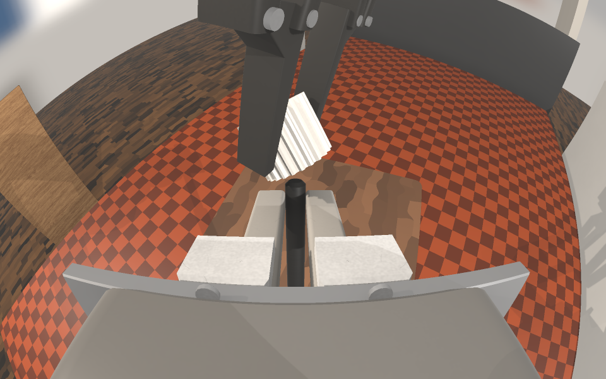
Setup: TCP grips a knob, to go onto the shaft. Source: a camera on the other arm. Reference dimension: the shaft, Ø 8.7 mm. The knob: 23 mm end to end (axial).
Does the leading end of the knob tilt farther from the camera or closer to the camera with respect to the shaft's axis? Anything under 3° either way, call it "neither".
neither

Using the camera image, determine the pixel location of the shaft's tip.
(295, 180)

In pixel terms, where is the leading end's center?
(298, 161)

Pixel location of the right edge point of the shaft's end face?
(302, 180)

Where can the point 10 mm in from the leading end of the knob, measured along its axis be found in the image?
(286, 139)

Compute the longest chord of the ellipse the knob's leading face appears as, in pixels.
67

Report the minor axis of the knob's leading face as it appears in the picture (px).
16

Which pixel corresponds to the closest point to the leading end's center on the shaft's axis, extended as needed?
(295, 160)

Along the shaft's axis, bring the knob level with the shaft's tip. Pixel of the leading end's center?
(298, 182)

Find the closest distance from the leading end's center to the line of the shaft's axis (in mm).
3
